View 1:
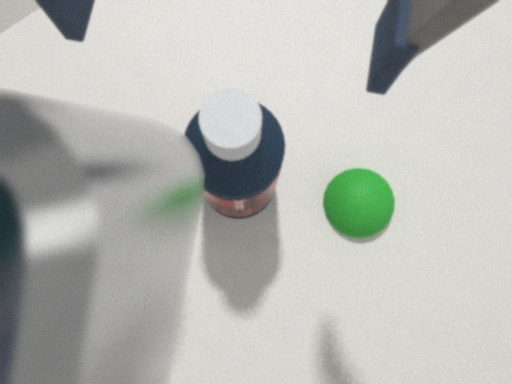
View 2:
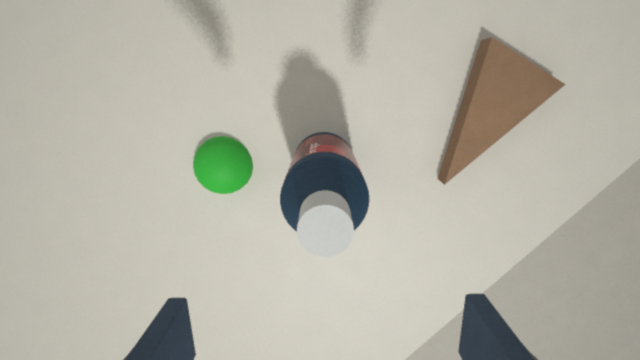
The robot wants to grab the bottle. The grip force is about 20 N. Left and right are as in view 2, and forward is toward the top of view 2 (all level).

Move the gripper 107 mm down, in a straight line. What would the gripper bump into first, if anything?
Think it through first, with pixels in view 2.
Path of the gripper's tip: (326, 325) to (324, 210)
Height above the table: 196 mm to 89 mm
Nothing is in the way.
Answer: Nothing
